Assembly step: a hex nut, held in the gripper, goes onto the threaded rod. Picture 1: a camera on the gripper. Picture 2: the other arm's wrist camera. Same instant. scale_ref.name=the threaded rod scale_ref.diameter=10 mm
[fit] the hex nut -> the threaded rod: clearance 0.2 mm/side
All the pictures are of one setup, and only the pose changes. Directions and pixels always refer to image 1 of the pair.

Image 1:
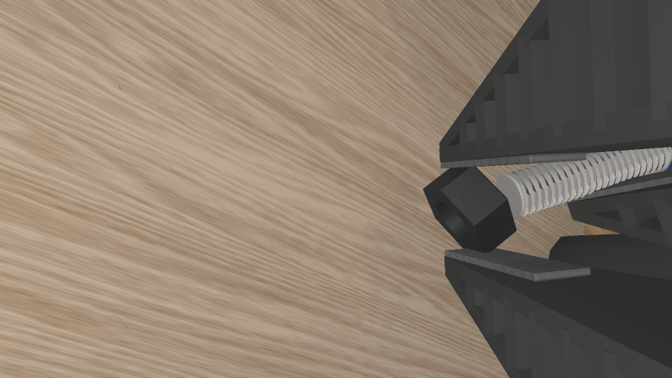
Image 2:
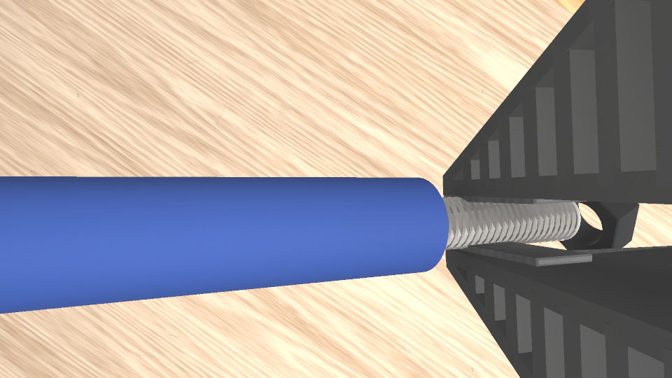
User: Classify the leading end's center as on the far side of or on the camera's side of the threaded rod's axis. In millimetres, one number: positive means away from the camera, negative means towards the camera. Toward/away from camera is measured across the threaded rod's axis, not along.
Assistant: -0.3
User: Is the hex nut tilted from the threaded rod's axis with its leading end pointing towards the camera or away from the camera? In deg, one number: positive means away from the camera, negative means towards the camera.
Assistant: -6

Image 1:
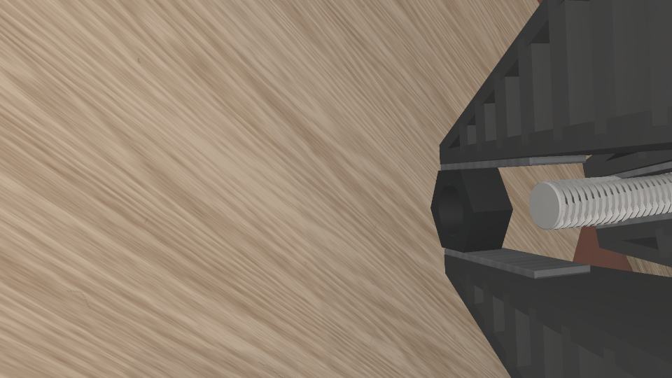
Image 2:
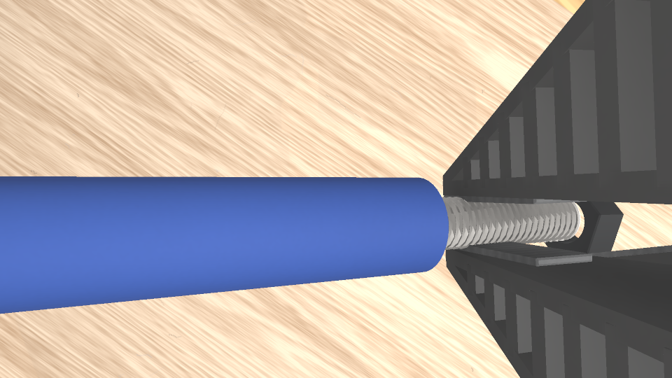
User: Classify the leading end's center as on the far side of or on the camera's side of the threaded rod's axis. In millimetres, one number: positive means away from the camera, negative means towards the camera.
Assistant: 6.4
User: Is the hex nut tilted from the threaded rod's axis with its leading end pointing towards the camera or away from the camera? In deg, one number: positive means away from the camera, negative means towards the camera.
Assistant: -2
